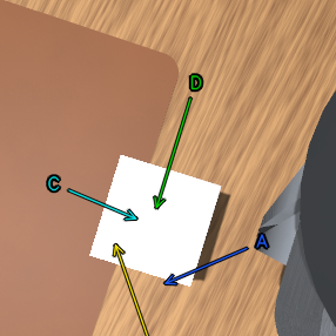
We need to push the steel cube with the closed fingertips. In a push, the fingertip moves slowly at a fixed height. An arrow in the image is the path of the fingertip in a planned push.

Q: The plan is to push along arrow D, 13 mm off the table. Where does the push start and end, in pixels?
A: From (190, 98) to (156, 207)

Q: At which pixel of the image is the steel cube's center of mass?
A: (152, 223)

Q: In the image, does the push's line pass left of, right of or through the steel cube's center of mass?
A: Through it

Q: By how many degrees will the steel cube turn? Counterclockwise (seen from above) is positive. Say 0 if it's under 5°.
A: 0
